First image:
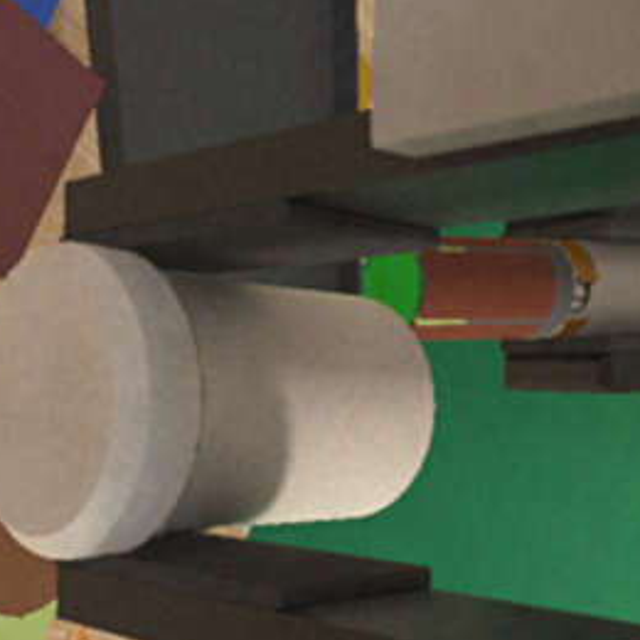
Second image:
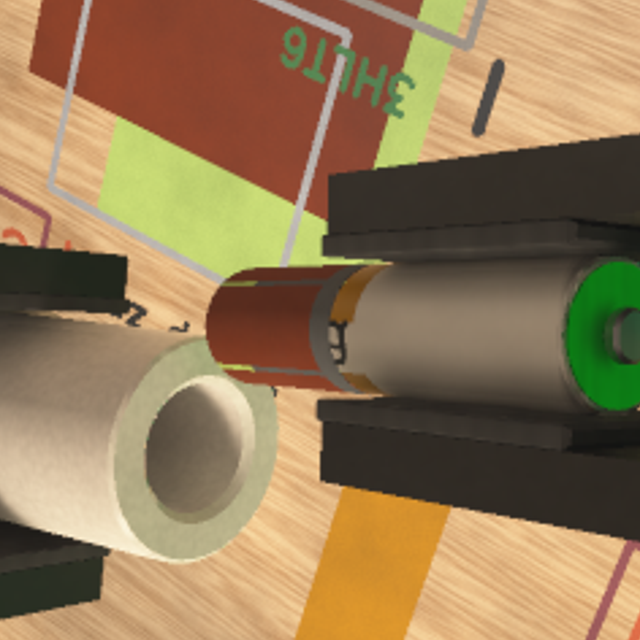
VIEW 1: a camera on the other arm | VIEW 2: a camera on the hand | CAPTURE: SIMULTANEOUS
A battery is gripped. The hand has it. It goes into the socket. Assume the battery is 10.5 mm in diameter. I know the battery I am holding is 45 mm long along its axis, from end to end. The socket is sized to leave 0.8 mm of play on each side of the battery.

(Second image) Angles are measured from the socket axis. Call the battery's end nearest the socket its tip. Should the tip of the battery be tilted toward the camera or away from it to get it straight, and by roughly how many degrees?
Toward the camera, 15.8°
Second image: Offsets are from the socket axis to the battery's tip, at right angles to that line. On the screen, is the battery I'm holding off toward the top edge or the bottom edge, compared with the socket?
top
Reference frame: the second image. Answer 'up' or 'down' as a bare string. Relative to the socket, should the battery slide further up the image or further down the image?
down
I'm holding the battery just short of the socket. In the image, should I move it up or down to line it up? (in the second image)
down
